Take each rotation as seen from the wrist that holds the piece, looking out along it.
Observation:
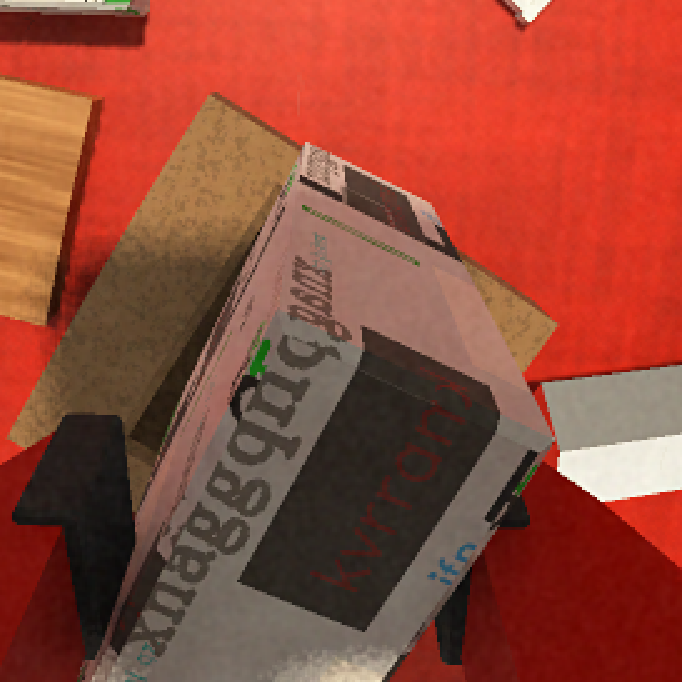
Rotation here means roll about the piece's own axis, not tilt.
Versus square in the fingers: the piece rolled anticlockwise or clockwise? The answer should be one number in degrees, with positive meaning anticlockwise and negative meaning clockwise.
-26
